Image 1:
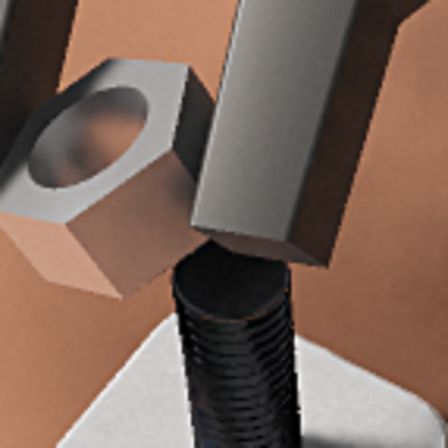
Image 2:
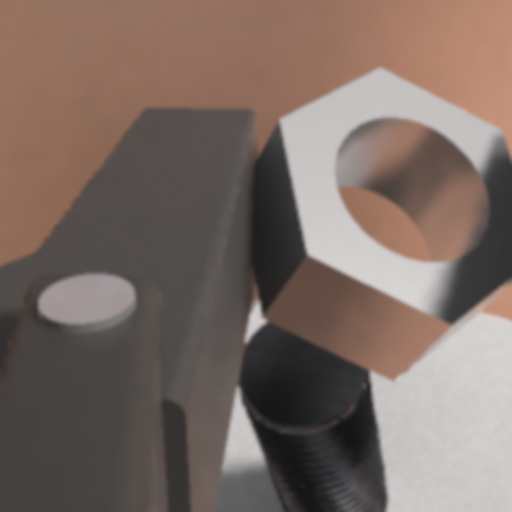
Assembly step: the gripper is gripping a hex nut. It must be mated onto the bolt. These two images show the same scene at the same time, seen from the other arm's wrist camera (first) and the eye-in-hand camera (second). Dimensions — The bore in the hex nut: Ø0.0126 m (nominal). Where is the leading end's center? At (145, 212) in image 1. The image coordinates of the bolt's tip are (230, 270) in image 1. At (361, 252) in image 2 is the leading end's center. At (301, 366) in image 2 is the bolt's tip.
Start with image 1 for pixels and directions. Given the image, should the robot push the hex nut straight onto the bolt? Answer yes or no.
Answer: No. Swing the hex nut's top 24° right and 12° to the near side, pivoting on its leading end. Shift the hex nut 7 mm right and 1 mm to the far side. Then slide it straight on.
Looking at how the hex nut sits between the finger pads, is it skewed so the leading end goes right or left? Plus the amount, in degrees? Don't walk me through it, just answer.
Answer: Right, 22°
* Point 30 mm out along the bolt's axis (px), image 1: (207, 52)
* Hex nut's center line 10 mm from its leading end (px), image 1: (88, 138)
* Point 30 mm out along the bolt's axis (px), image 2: (250, 170)
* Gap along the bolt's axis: 12 mm
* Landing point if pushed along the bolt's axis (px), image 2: (370, 320)
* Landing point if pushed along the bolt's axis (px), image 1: (157, 290)
